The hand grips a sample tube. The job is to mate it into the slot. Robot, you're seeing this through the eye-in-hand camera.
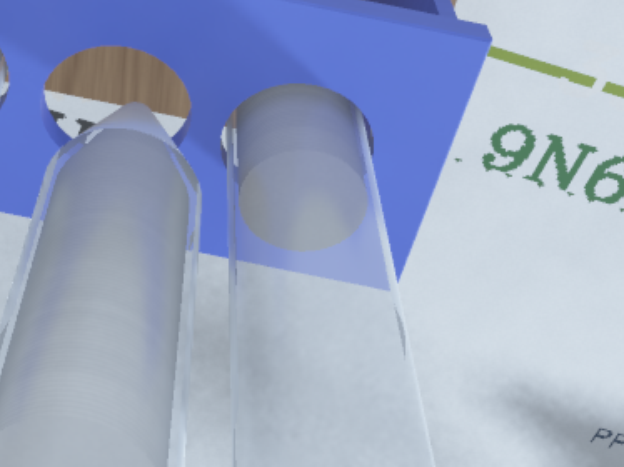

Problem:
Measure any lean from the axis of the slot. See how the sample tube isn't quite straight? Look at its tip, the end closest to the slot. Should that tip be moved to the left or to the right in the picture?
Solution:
Left
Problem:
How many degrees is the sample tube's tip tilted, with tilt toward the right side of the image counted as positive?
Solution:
2°
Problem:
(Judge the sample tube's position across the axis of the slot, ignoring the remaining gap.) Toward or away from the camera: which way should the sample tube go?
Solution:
Away from the camera
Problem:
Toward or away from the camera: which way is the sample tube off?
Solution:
Toward the camera
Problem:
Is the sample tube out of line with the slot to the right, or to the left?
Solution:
right
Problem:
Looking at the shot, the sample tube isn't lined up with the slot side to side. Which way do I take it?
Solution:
Left
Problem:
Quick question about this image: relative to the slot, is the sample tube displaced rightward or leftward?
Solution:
It's displaced rightward.
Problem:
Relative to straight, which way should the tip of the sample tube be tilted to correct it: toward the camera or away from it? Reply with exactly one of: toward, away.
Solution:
toward
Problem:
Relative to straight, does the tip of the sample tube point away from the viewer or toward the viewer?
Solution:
away
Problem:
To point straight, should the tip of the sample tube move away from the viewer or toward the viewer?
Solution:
toward
